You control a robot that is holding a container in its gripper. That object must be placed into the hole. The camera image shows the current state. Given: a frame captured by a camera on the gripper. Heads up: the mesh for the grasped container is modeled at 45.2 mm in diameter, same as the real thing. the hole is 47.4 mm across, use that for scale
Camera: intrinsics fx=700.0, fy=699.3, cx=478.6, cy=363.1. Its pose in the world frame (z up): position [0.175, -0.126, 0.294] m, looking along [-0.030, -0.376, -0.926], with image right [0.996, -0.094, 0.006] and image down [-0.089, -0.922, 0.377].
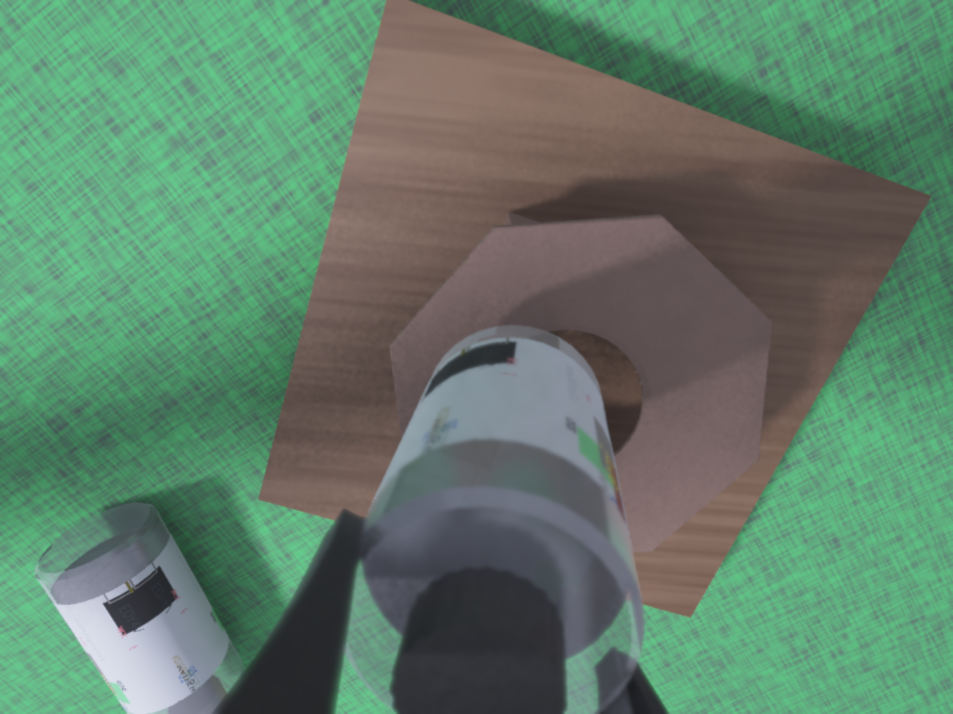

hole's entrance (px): [563, 408]
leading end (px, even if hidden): [513, 407]
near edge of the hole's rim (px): [549, 333]
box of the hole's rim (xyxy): [481, 331, 644, 478]
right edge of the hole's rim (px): [643, 392]
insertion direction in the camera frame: [-0.01, -0.38, 0.93]

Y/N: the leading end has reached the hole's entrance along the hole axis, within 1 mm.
no
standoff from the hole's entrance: 20.3 mm
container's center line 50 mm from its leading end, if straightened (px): [527, 520]
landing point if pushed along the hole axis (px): [510, 376]
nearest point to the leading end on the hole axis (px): [571, 441]

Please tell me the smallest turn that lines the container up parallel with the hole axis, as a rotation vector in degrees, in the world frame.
[4, 5, 0]

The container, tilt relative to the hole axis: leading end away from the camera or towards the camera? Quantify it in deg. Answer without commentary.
away, 5°

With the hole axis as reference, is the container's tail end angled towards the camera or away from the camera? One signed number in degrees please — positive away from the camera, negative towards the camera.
-5

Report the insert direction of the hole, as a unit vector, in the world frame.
[0.00, 0.00, -1.00]

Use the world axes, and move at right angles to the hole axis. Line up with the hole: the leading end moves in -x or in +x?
+x

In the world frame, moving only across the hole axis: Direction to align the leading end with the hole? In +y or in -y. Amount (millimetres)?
-y, 11.5 mm

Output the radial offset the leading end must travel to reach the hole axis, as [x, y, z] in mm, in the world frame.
[14.6, -11.5, 0.0]

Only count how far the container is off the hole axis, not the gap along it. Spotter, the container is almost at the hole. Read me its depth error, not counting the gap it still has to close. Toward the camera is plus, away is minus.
+13.1 mm

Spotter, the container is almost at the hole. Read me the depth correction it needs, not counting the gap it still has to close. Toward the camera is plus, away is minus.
-13.1 mm

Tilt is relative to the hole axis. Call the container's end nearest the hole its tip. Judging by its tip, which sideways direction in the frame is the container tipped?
Right

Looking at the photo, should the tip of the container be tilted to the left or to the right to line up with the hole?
To the left.
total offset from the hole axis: 18.6 mm
